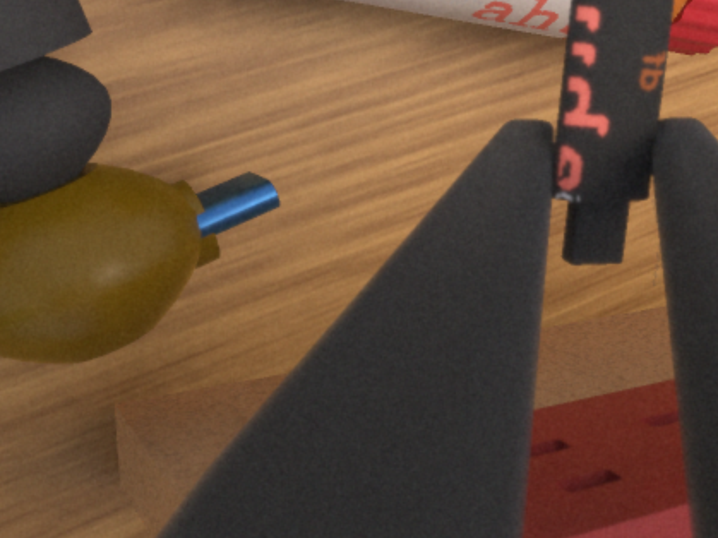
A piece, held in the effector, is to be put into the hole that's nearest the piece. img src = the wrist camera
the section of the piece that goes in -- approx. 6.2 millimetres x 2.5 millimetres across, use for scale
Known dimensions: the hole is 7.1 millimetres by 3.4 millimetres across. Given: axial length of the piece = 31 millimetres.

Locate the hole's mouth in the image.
x=589, y=480

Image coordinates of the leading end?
x=591, y=261

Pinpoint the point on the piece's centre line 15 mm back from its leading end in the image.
x=609, y=119

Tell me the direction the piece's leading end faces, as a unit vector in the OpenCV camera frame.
[-0.12, 0.98, 0.18]

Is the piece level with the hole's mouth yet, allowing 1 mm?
No

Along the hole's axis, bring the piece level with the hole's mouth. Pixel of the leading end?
x=594, y=491

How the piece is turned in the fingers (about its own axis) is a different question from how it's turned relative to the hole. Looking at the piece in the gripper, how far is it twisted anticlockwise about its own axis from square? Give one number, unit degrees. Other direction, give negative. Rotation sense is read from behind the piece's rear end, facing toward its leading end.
+30

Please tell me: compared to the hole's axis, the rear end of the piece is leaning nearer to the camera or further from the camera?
Nearer

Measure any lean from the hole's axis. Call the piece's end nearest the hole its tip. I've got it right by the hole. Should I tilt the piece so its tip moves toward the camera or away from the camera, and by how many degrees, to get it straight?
Tip toward the camera, 2°

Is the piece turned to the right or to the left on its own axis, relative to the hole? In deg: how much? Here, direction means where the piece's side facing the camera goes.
2° left

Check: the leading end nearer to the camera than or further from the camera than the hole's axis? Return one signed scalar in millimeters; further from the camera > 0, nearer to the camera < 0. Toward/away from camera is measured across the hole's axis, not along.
-2.8

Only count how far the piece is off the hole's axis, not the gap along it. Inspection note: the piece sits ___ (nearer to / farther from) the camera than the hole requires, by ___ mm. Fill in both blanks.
Nearer to, 2.8 mm

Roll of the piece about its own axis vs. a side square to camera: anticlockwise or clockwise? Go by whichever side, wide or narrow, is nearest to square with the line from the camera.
Anticlockwise

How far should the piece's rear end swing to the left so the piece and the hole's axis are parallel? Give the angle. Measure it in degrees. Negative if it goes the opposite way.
+7

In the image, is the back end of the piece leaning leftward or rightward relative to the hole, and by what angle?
Rightward, 7°
